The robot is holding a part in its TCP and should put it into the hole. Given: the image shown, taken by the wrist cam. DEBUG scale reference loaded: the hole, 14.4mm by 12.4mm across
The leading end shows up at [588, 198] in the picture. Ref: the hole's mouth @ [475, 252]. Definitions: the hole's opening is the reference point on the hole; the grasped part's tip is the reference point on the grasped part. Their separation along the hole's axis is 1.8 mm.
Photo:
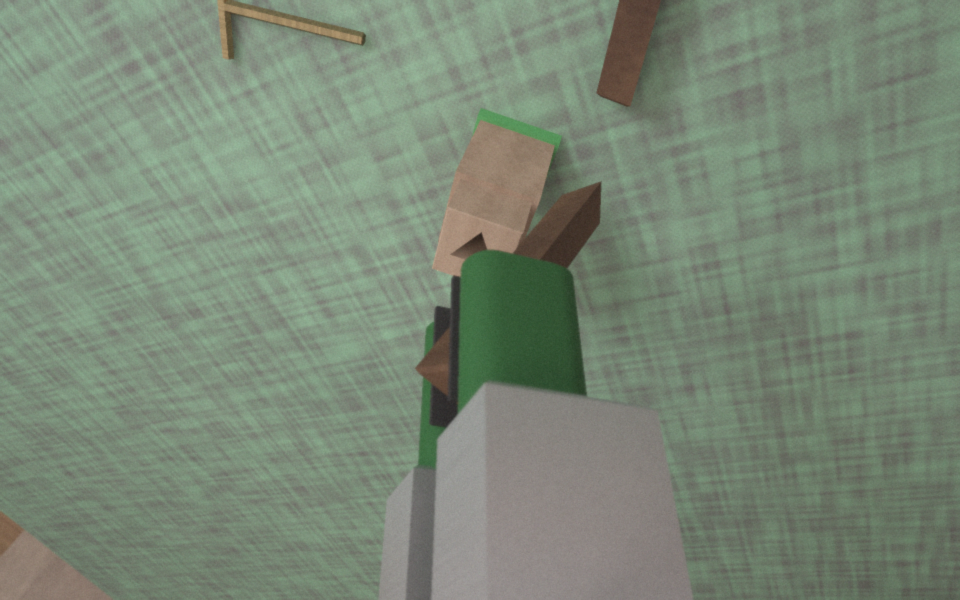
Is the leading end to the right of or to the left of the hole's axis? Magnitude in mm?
Right, 26.7 mm
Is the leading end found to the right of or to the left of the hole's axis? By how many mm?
Right, 26.7 mm
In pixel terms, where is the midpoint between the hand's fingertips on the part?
[494, 302]
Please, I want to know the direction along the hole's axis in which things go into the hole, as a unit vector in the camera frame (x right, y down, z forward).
[0.23, -0.67, 0.71]
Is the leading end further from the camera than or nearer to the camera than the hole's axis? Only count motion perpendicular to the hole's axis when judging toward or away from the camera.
Nearer
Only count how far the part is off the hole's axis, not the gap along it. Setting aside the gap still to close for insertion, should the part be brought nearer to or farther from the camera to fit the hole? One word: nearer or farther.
farther
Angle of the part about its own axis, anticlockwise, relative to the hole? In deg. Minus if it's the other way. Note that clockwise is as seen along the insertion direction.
-9.4
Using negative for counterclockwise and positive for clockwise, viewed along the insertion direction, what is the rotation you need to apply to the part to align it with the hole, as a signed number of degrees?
-9.4°
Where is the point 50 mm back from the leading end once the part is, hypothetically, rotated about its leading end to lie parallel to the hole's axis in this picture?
[566, 334]
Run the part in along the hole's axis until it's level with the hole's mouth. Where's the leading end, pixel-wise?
[589, 194]
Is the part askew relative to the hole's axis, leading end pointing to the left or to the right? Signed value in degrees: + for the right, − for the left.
16.9
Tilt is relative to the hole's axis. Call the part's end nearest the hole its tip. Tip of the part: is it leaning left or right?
Right.
